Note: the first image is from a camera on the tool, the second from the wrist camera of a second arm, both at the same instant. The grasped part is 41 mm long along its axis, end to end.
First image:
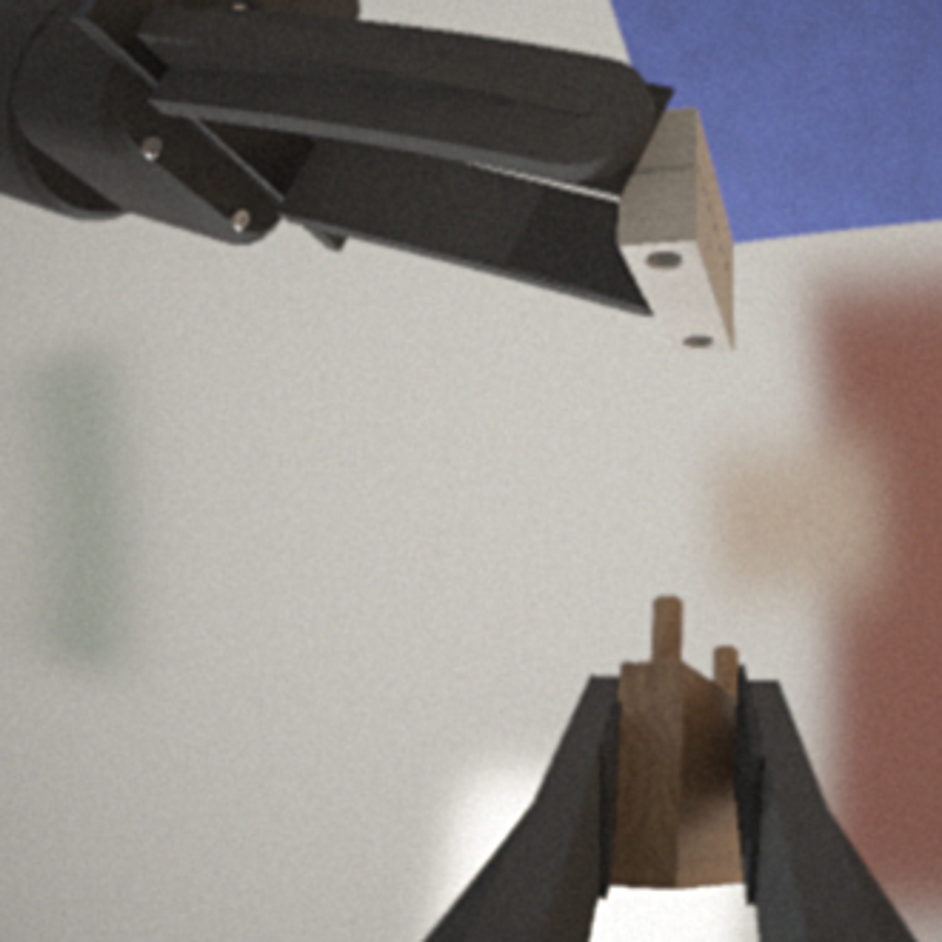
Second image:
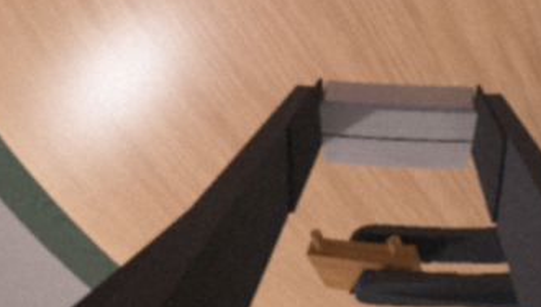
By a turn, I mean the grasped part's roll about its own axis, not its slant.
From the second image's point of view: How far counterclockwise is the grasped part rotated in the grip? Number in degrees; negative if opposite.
-19
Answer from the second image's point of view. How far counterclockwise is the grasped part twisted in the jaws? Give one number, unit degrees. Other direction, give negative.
-19
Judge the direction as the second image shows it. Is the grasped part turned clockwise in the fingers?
Yes
